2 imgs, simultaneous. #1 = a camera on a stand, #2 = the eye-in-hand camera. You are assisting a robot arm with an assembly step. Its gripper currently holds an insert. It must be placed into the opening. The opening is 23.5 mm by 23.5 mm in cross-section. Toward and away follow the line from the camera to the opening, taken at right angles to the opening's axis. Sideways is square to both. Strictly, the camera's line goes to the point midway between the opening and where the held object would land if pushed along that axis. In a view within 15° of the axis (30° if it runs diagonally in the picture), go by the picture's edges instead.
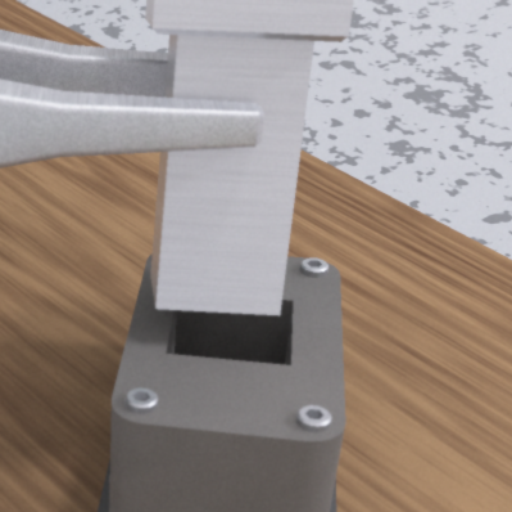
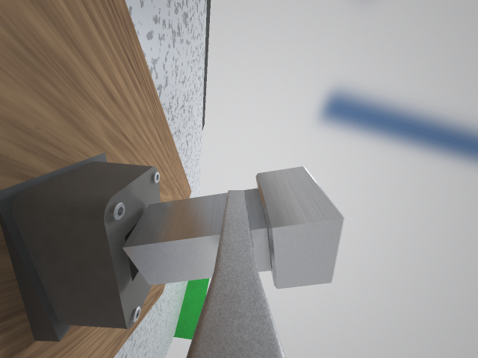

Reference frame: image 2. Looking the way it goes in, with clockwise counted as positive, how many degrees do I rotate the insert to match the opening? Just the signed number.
+8.5
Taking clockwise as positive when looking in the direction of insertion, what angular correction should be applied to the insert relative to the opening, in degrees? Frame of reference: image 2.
8.5°
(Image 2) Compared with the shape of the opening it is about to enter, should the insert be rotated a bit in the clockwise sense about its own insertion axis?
Yes
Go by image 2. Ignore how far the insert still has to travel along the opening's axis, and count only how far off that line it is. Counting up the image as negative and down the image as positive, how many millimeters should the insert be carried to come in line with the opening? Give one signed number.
-0.9 mm
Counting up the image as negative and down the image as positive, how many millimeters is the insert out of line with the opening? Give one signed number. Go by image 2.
+0.9 mm
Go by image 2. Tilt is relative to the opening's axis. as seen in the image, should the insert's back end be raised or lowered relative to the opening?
it should be lowered.
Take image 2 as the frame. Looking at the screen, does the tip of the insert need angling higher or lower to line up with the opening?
Higher
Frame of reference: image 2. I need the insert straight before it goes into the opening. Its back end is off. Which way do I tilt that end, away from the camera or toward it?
Away from the camera.
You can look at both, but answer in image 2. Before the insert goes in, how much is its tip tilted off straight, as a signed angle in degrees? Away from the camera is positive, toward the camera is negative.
+9.9°
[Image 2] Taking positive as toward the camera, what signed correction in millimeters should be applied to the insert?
-5.3 mm
